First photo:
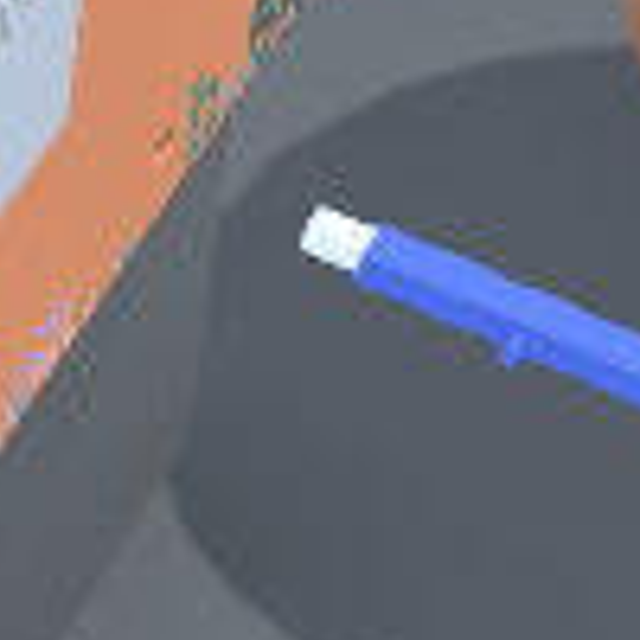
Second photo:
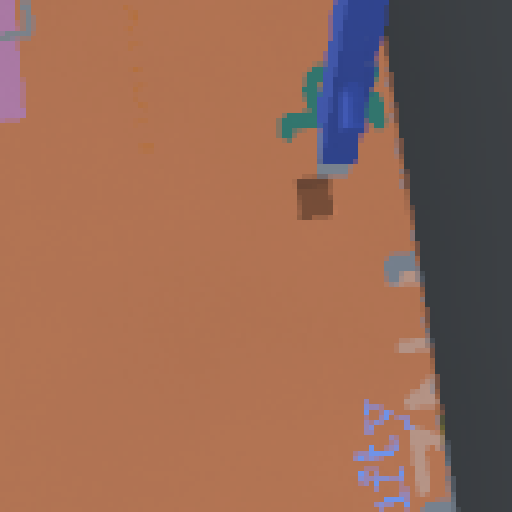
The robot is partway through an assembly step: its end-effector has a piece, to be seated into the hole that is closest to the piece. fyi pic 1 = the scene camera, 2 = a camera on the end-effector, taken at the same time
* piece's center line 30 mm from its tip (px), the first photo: x=582, y=345
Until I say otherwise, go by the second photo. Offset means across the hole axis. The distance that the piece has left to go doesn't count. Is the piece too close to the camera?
Yes.
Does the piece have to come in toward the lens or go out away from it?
out
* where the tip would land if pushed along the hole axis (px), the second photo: x=338, y=217
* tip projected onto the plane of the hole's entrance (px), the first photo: x=153, y=174
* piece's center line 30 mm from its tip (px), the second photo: x=356, y=23
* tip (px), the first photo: x=309, y=227
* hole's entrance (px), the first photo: x=165, y=142
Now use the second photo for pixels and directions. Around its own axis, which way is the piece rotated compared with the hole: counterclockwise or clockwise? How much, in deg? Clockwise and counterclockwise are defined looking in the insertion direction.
Can't tell exactly from this view: probably between 24° clockwise and 10° counterclockwise. I'd look again from closer, or from another side.
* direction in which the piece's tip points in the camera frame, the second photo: [-0.08, 0.32, 0.94]
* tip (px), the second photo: x=332, y=158
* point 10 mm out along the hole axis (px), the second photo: x=310, y=163
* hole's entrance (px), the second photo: x=314, y=197
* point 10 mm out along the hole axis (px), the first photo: x=255, y=173
